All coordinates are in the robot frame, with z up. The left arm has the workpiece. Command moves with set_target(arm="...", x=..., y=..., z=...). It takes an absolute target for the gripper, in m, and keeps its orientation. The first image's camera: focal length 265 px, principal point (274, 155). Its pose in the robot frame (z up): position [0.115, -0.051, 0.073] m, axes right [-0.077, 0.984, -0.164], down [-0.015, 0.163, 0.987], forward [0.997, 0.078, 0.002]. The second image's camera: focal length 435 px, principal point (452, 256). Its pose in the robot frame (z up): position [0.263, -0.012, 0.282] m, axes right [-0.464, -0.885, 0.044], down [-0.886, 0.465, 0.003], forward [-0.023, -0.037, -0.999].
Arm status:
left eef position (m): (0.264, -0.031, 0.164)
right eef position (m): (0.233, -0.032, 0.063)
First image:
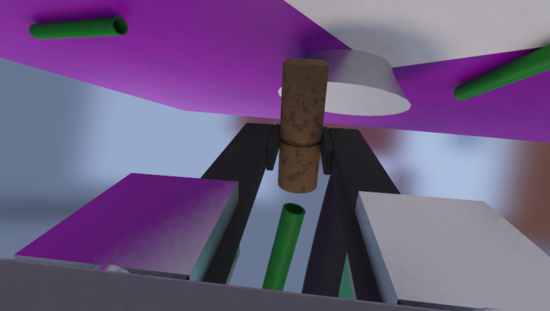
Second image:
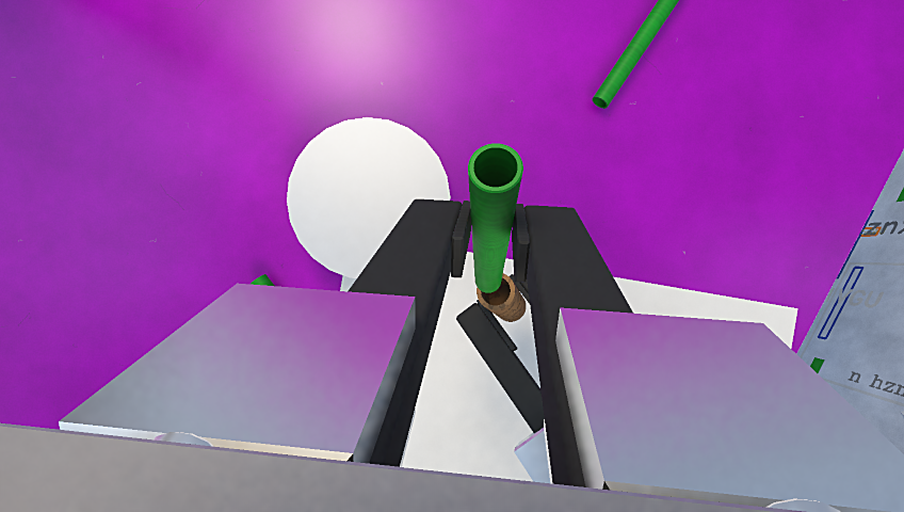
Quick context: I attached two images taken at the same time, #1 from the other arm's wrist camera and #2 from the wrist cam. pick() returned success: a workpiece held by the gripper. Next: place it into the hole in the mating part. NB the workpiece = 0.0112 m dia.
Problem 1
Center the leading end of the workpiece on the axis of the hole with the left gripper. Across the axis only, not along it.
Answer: set_target(arm="left", x=0.262, y=-0.031, z=0.165)
